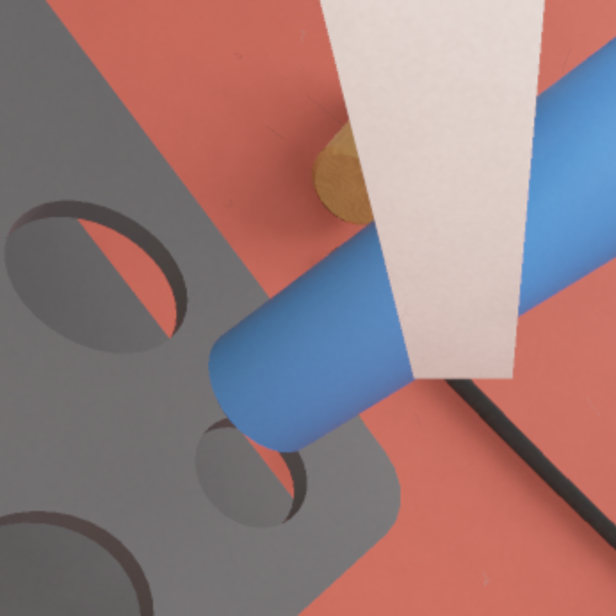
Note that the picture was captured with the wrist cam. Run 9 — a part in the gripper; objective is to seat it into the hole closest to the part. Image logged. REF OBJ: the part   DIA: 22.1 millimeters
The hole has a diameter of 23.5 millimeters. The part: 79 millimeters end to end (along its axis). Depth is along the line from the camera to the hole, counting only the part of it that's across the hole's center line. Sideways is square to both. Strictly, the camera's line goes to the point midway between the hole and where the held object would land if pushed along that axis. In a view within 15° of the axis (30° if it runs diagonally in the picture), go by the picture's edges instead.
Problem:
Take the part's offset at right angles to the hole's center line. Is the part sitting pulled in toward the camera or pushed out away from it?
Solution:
Pulled in toward the camera, 9.4 mm.

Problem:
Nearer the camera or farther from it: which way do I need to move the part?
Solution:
Farther from it.

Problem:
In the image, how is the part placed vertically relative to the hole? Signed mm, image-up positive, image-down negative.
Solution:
+9.4 mm

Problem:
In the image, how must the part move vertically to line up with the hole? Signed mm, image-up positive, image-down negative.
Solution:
-9.4 mm

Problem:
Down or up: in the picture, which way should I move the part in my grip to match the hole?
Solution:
down

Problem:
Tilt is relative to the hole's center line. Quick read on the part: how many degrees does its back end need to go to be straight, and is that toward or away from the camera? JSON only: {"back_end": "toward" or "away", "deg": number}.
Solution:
{"back_end": "toward", "deg": 10}

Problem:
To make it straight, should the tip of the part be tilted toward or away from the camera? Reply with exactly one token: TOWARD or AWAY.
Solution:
AWAY

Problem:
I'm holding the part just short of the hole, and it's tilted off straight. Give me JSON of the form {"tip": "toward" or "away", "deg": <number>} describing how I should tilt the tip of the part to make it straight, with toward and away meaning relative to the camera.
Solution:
{"tip": "away", "deg": 10}
